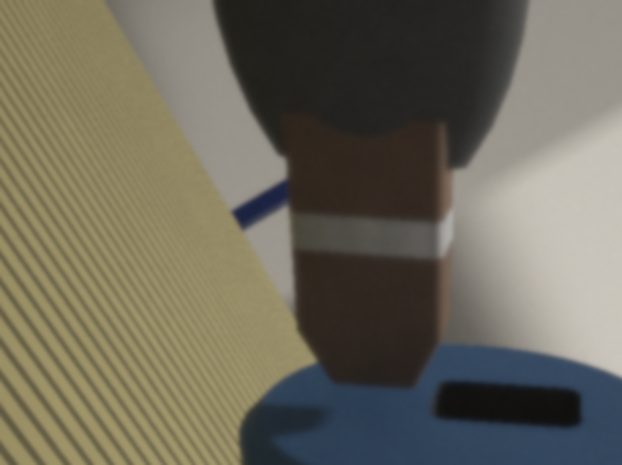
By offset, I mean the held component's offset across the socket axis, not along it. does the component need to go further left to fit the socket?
no
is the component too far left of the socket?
yes
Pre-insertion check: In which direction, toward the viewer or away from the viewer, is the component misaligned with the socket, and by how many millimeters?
Toward the viewer, 1.7 mm
